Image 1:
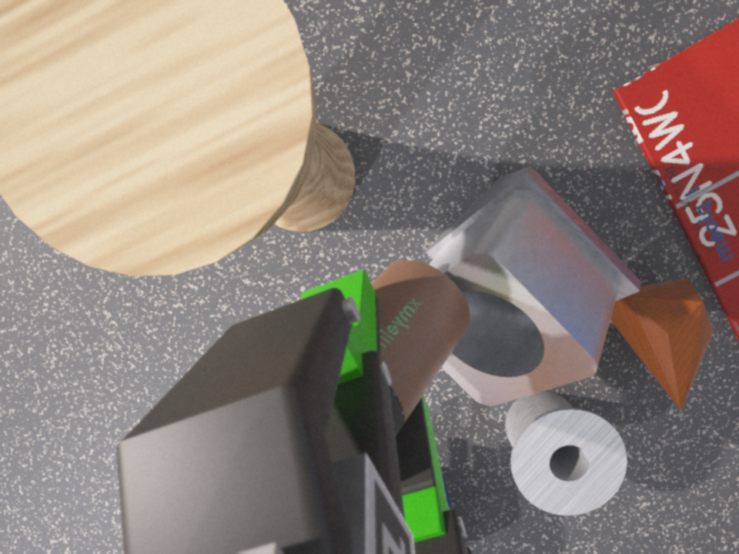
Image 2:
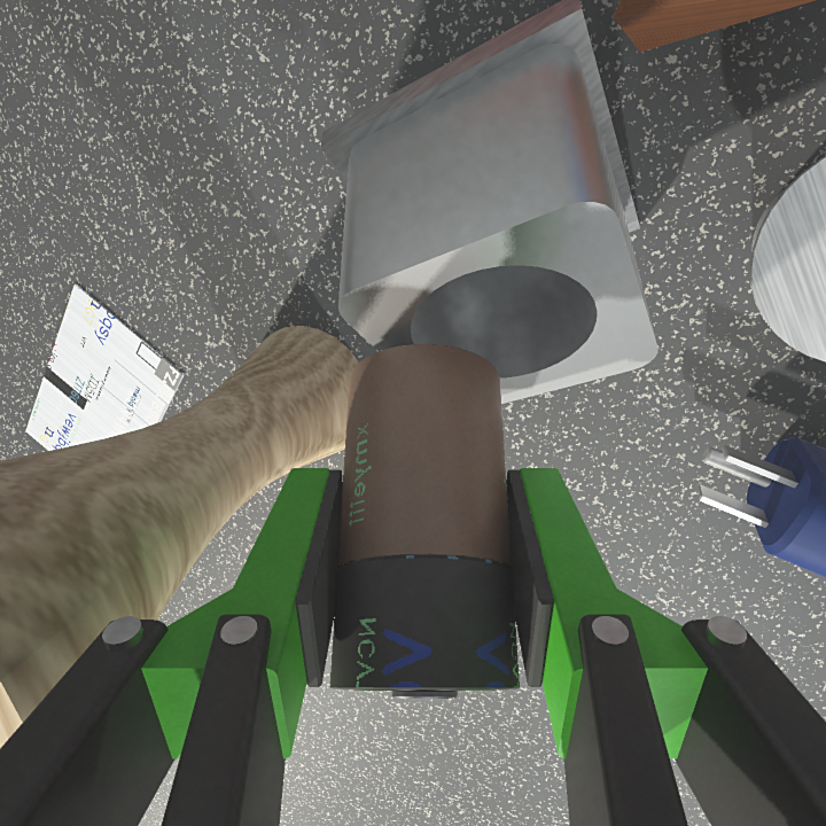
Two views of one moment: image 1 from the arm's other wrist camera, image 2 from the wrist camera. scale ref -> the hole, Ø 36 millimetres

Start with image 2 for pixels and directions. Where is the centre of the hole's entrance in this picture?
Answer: (502, 330)
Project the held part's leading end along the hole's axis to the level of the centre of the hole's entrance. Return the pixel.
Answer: (424, 377)
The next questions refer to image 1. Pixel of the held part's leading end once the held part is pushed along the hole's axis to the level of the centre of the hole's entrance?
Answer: (425, 298)
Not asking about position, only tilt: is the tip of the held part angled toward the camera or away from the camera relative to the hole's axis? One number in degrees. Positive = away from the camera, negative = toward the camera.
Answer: -1.3
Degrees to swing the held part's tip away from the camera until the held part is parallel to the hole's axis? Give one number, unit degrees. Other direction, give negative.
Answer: 1.3
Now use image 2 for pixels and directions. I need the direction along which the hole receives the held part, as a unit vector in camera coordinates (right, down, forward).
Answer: [-0.01, -0.88, 0.47]
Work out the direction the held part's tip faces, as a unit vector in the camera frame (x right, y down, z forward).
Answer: [0.00, -0.91, 0.42]
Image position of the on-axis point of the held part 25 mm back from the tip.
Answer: (424, 491)
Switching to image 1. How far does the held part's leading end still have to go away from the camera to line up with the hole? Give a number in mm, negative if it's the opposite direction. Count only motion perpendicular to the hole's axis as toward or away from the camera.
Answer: 0
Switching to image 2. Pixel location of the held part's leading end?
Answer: (424, 382)
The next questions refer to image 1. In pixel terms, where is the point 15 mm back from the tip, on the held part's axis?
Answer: (400, 330)
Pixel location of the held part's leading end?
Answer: (423, 301)
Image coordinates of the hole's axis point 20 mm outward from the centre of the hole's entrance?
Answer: (462, 380)
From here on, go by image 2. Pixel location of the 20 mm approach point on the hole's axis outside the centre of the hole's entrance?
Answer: (511, 420)
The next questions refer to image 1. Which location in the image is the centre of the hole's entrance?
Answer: (486, 336)
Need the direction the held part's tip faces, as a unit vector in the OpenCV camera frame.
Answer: [0.55, -0.56, 0.62]
